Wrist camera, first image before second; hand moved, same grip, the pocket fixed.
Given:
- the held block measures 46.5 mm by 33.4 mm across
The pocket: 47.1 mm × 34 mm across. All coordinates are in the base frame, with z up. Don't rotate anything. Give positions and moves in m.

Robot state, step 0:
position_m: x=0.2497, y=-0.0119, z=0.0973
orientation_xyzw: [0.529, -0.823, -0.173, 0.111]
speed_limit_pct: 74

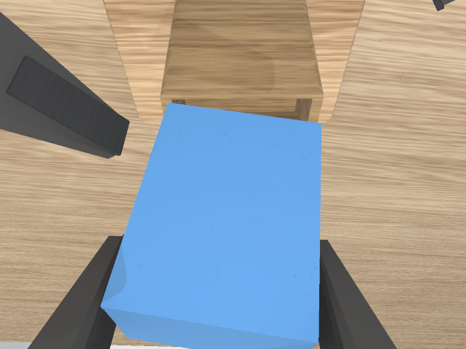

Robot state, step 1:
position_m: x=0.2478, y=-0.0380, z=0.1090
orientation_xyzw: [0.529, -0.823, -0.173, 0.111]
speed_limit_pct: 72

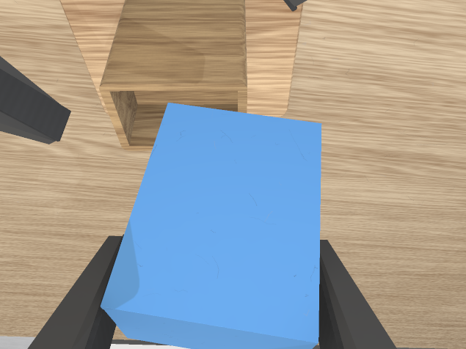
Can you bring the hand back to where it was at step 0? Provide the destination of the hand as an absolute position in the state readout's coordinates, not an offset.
x=0.2497, y=-0.0119, z=0.0973

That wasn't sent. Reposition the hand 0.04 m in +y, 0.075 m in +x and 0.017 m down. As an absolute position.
x=0.3228, y=0.0020, z=0.0920
